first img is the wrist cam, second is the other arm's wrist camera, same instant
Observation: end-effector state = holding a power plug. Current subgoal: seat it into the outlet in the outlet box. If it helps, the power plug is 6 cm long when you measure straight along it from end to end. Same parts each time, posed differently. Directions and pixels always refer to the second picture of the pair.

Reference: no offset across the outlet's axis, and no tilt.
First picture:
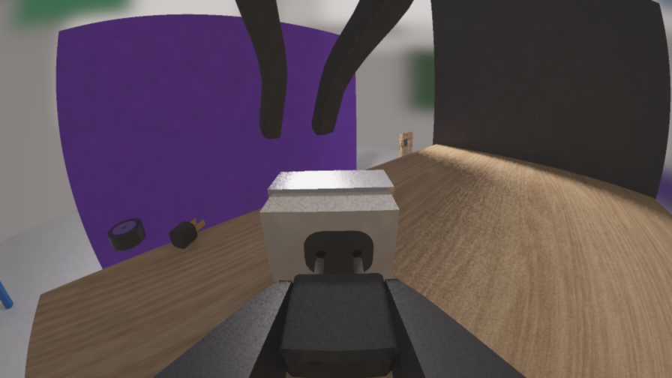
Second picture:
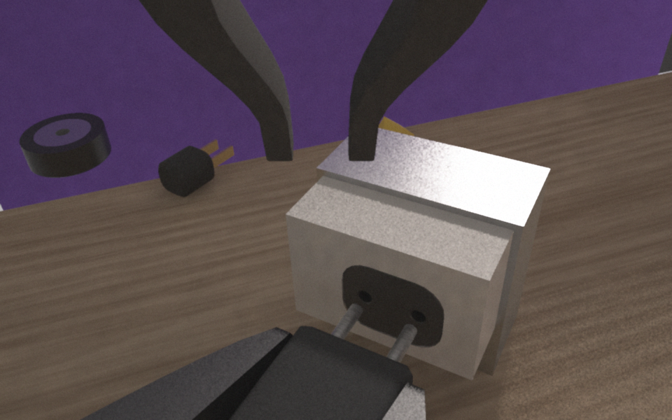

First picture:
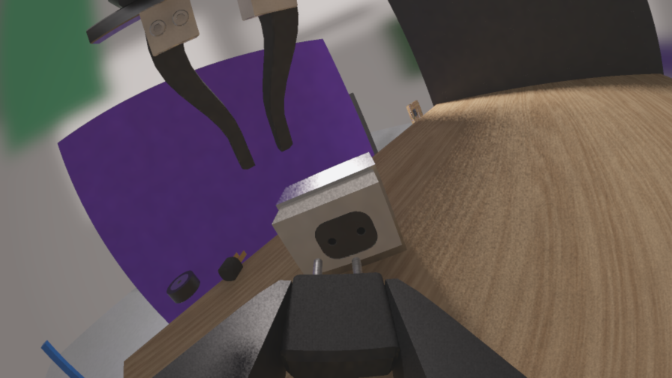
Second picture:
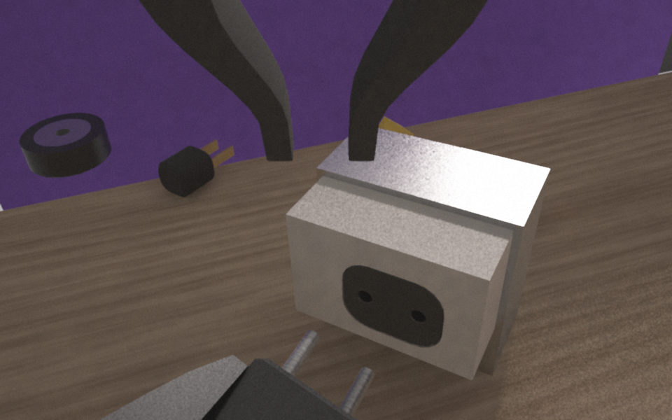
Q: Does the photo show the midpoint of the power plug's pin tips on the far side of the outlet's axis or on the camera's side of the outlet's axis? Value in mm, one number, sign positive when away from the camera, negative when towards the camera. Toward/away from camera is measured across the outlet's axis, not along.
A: -3.0
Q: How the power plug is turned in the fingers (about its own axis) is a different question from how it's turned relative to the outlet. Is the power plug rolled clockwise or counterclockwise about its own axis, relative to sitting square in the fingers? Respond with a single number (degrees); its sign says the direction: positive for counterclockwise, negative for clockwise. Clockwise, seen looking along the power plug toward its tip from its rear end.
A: 0
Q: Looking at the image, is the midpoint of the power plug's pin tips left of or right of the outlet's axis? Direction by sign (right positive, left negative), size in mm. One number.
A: -5.1
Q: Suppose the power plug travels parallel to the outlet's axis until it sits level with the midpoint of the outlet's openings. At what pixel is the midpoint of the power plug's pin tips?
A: (380, 293)
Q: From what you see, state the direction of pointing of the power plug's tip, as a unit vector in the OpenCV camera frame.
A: [0.46, -0.55, 0.70]

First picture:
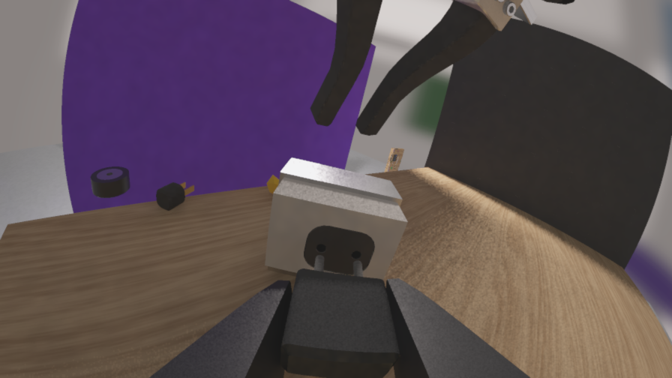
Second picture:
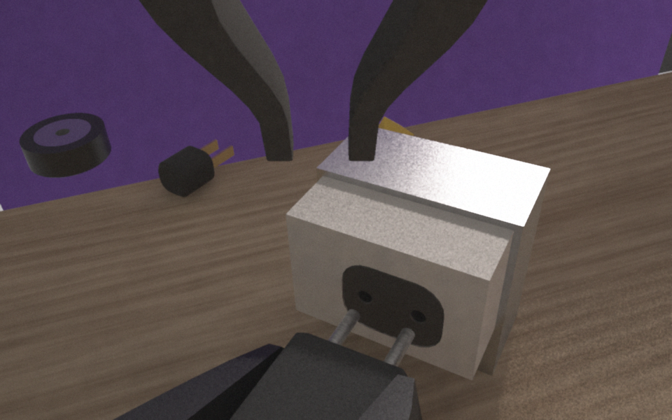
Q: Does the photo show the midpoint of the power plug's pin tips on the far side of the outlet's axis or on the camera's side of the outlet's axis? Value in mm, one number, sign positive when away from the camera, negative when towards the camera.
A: 0.3
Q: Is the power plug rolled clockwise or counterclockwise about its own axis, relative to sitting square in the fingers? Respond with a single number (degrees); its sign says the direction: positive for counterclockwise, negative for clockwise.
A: -12
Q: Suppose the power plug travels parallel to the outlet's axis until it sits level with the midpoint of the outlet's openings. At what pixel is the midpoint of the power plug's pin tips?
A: (390, 307)
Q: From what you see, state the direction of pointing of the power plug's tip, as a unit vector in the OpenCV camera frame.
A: [0.48, -0.54, 0.68]

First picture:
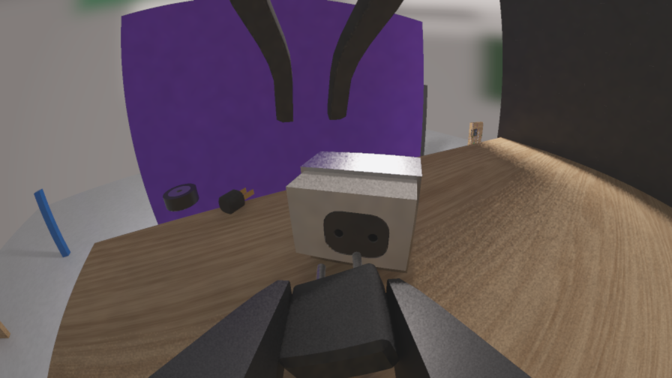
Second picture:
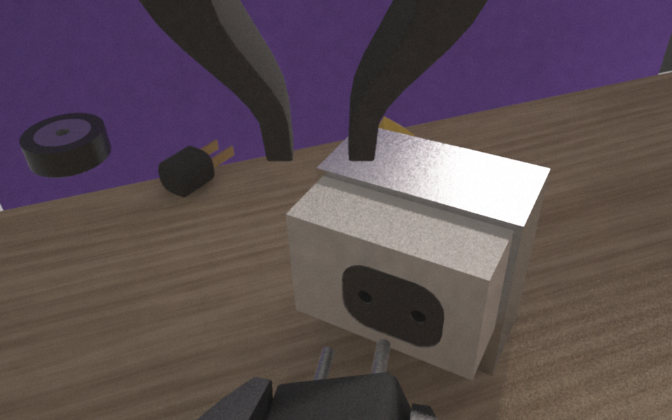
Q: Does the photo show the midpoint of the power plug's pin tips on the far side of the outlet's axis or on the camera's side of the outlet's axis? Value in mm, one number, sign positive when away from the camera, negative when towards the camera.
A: 6.4
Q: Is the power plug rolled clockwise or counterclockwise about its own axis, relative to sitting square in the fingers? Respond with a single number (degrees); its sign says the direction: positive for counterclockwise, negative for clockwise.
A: 22
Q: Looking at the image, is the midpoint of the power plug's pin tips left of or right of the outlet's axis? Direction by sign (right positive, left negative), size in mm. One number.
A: -2.6
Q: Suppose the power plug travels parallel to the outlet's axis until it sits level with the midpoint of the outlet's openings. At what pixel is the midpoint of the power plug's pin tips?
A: (377, 312)
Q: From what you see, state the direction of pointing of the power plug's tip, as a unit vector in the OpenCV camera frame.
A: [0.21, -0.54, 0.82]

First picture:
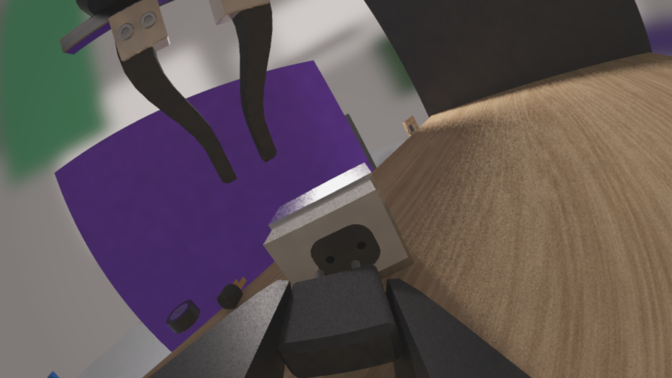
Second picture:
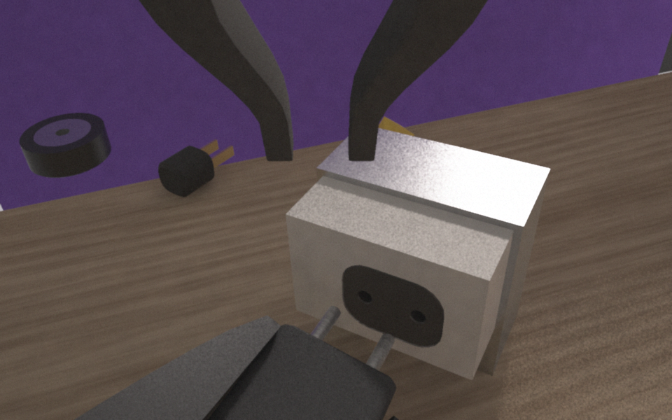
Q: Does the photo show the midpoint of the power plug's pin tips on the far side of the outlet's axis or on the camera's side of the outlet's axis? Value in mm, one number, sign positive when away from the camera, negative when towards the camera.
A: 1.7
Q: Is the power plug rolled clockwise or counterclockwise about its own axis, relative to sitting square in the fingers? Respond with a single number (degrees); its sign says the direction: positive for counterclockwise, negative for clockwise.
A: 15
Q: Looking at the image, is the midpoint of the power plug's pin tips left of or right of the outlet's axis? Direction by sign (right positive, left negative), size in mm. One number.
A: -4.8
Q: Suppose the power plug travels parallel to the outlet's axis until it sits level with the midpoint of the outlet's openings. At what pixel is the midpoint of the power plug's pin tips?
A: (376, 301)
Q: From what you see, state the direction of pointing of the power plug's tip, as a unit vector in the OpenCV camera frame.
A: [0.44, -0.49, 0.75]

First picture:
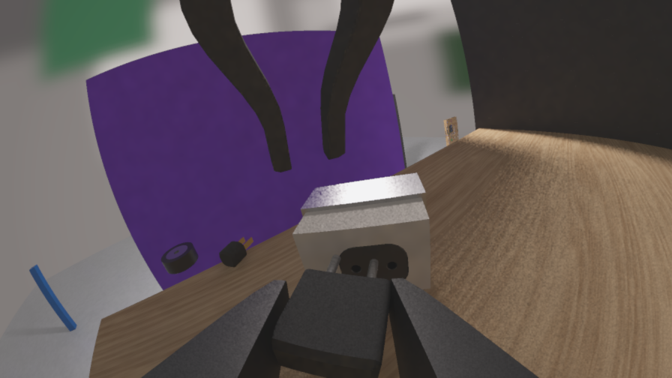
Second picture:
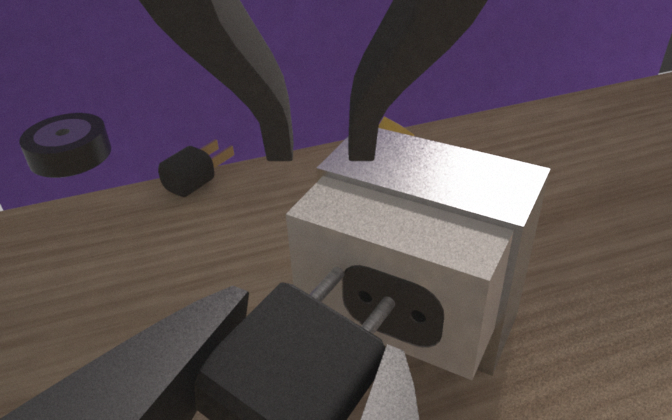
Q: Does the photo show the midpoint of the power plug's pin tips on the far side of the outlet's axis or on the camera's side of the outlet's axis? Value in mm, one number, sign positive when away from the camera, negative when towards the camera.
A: -5.3
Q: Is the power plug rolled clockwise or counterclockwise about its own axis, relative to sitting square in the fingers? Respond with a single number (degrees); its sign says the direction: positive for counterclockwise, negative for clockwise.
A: 0
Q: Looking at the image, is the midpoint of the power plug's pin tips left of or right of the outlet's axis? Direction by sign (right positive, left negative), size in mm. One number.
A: -10.8
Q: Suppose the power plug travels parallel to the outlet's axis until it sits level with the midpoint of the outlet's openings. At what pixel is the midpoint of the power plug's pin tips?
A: (368, 279)
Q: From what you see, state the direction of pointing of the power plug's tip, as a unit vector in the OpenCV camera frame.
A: [0.55, -0.53, 0.65]
